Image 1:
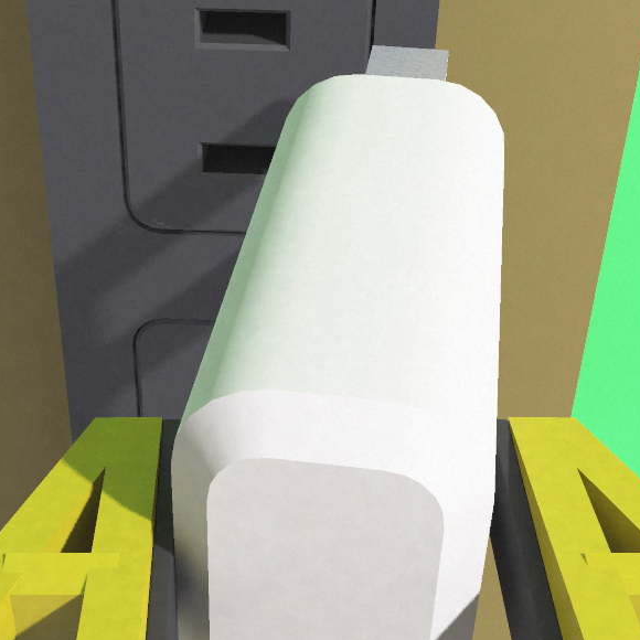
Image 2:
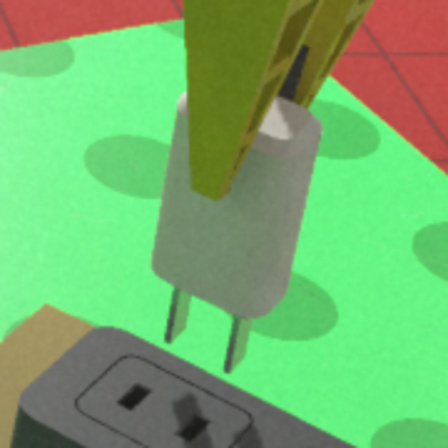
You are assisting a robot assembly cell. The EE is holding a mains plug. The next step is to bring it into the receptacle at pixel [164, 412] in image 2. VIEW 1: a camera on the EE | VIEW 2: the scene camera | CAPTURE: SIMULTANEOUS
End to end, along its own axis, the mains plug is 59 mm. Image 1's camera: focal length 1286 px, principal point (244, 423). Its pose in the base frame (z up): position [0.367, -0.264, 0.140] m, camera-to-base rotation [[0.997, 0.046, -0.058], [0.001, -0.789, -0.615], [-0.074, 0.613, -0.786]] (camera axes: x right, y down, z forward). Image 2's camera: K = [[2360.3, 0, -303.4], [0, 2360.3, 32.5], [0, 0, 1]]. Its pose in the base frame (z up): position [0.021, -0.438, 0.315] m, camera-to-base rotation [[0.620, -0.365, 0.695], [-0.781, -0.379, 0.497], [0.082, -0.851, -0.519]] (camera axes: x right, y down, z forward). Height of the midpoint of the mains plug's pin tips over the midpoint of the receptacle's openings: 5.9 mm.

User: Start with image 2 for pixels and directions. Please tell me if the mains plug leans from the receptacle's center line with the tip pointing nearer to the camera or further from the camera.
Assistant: further
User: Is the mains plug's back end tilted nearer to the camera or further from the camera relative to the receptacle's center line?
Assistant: nearer
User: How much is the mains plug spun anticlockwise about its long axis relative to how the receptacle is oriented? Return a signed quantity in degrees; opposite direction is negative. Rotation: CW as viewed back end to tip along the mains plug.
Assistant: 0
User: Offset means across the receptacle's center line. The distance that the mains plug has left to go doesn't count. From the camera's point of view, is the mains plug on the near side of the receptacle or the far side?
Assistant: The far side.
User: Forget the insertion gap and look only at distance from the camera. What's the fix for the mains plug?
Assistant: Move it toward the camera.
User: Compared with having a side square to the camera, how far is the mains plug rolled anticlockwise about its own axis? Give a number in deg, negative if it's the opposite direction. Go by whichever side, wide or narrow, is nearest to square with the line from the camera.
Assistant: -21
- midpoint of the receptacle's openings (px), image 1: (242, 97)
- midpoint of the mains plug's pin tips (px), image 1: (404, 125)
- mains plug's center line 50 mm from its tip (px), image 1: (338, 501)
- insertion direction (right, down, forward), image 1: [0.07, -0.61, 0.79]
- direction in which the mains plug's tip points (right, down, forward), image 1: [0.17, -0.60, 0.78]
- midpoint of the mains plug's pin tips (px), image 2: (203, 351)
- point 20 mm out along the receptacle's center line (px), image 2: (184, 328)
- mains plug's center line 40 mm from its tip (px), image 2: (235, 189)
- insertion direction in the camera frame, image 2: [-0.08, 0.85, 0.52]
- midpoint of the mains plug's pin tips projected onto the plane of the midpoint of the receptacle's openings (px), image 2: (197, 375)
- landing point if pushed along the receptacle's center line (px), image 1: (402, 97)
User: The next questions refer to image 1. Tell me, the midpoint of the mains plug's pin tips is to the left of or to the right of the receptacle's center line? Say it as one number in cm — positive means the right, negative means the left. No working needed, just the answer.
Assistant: 1.45
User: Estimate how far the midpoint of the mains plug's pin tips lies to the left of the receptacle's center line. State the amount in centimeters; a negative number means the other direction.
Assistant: -1.45
